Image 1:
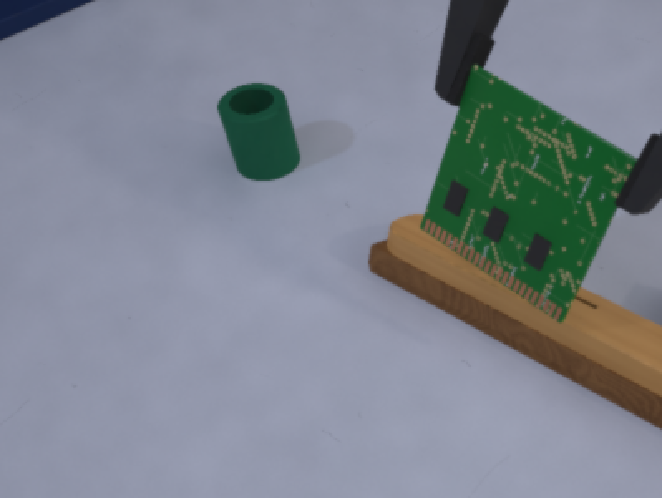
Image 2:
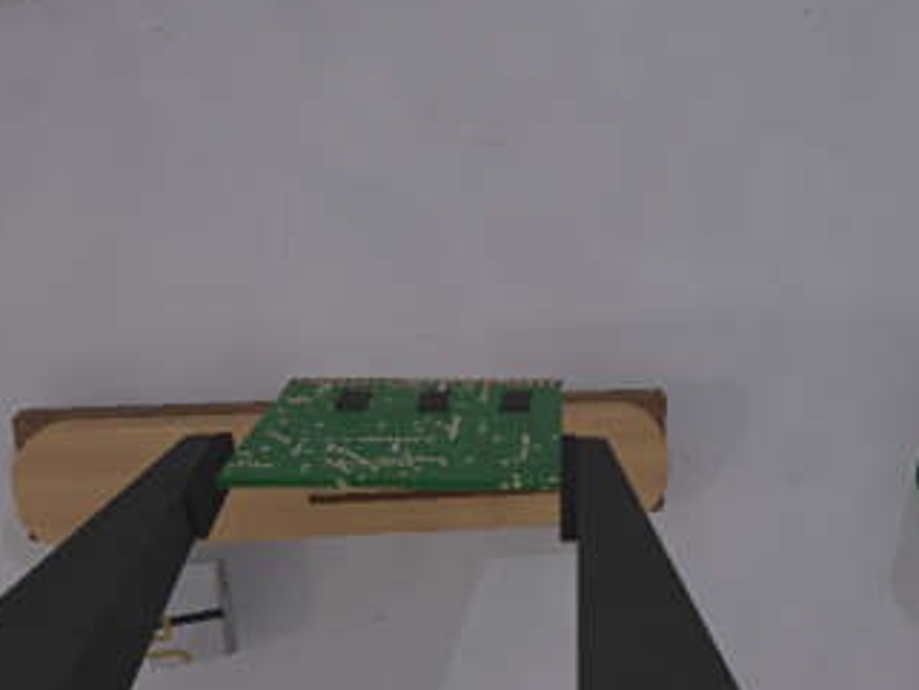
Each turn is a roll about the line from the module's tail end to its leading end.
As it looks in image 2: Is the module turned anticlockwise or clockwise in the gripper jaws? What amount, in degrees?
0 deg
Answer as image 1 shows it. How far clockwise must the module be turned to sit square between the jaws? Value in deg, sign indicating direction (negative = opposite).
0
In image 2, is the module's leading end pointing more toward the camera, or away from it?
away
